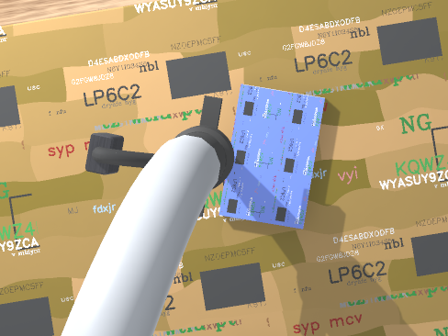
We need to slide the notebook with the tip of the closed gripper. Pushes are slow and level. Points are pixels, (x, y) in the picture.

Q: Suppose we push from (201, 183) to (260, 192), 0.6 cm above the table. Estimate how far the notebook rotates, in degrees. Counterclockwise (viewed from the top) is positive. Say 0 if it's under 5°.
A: 23
